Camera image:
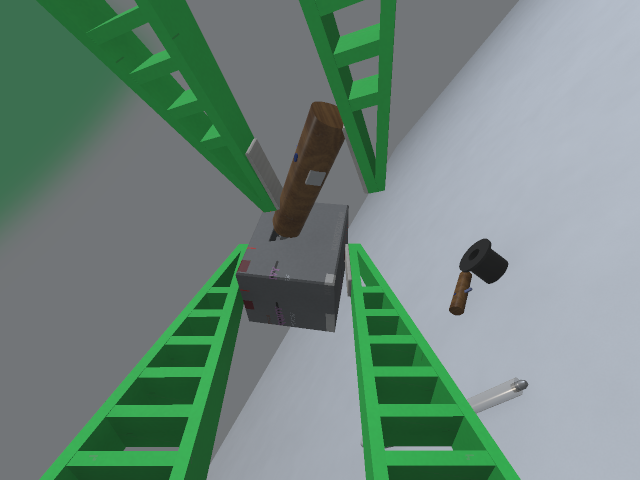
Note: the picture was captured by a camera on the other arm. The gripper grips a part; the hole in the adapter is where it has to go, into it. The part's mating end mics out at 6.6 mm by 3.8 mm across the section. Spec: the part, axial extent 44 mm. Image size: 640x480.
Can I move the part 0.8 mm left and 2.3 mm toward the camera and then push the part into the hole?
No. That move goes the wrong way. Swing the part's back end 21° left and 6° away from the camera, pivoting on its tip. Turn it 23° clockwise, as seen from its back end. Shift the part 0.8 mm left and 2.3 mm away from the camera. Then guide it straight in.
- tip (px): (282, 236)
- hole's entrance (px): (279, 233)
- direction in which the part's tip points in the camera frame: [-0.34, 0.65, 0.68]
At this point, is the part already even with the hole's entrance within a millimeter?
yes
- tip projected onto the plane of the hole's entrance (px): (282, 238)
